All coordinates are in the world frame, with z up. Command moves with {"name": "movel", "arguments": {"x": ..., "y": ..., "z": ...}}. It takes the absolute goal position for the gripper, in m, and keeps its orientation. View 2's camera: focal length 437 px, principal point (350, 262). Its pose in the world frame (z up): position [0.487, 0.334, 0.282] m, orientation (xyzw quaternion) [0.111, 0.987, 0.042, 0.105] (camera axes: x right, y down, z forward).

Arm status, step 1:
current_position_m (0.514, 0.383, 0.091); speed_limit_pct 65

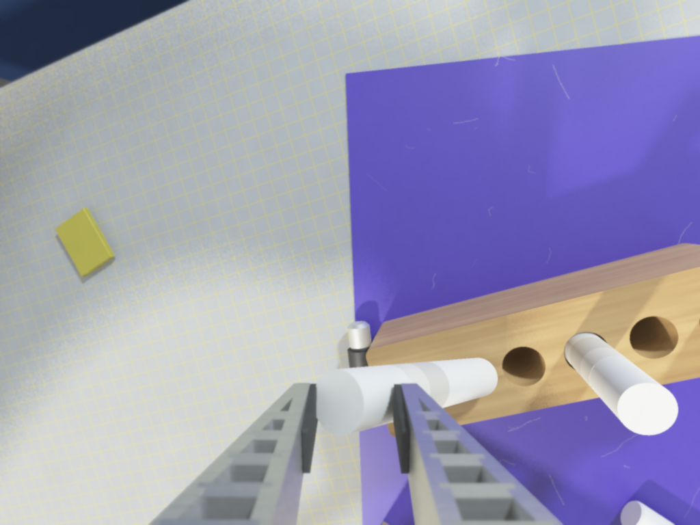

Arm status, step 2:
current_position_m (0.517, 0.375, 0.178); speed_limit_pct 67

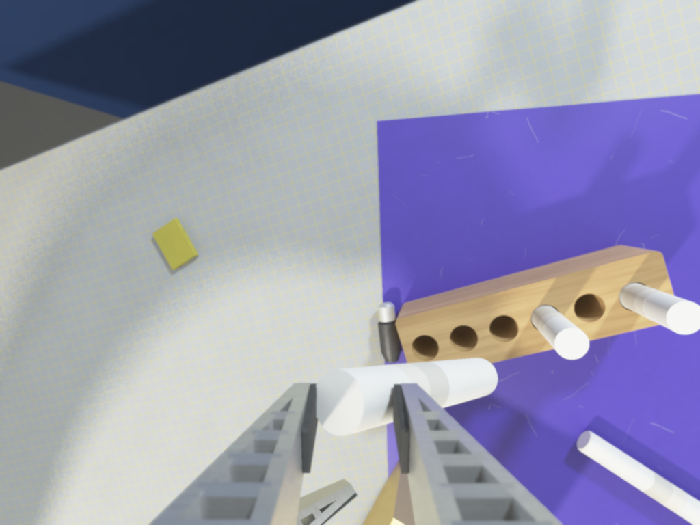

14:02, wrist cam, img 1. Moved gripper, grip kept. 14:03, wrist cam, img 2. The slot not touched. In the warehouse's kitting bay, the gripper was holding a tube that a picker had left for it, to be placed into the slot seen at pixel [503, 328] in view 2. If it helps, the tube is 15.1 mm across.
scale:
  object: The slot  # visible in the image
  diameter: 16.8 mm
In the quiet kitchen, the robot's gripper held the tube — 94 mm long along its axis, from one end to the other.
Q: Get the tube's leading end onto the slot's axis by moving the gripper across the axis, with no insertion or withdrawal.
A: {"name": "movel", "arguments": {"x": 0.496, "y": 0.383, "z": 0.178}}
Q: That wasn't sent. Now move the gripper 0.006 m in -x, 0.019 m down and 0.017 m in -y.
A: {"name": "movel", "arguments": {"x": 0.511, "y": 0.358, "z": 0.159}}
